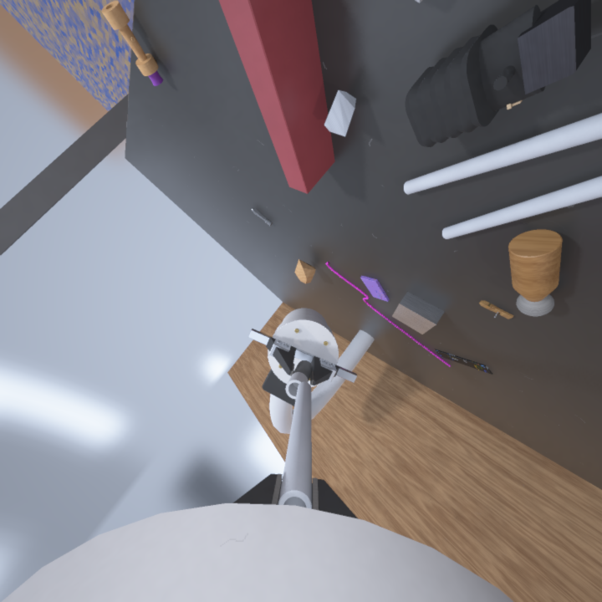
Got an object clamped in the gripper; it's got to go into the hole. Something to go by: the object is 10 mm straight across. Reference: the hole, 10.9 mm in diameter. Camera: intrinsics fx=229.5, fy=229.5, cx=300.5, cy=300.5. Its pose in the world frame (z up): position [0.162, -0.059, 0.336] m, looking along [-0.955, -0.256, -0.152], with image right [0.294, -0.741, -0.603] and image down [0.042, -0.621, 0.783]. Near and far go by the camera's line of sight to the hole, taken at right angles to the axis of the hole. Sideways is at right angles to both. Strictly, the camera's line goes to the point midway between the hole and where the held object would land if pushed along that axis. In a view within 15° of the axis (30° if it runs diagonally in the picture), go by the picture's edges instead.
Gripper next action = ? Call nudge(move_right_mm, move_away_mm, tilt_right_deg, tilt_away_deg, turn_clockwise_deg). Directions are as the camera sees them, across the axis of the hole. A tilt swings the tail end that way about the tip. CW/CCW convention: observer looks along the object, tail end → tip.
nudge(-6.1, 5.6, -5, 8, 0)
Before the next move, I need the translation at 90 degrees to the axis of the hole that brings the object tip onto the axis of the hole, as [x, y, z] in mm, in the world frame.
[-3.5, 3.4, 6.7]
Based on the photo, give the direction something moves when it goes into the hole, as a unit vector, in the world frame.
[-0.89, -0.34, -0.30]
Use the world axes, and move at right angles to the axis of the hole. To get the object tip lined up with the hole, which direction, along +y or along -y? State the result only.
+y
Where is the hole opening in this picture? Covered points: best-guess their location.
[295, 389]
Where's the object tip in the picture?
[304, 388]
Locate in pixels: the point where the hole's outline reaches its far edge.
[292, 395]
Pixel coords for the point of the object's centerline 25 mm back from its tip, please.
[303, 402]
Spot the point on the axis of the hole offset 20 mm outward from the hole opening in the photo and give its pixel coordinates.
[289, 402]
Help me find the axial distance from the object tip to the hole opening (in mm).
3.9
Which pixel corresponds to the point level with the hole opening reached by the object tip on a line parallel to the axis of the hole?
[305, 386]
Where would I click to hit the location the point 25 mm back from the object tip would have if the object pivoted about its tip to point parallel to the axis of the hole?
[298, 406]
